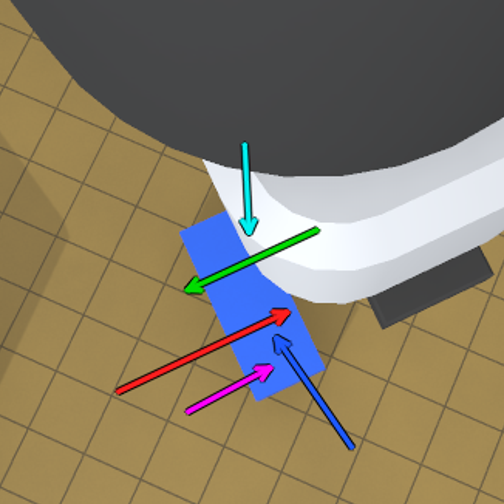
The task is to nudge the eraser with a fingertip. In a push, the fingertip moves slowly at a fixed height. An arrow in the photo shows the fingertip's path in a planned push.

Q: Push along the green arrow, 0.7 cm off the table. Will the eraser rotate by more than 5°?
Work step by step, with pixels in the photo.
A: The push goes from [316, 230] to [187, 290].
In the photo, it goes mostly left.
The center of mass is at [253, 302].
The push's line passes above the center of mass.
Pushing left, above the center of mass, turns it counterclockwise.
Answer: Yes.
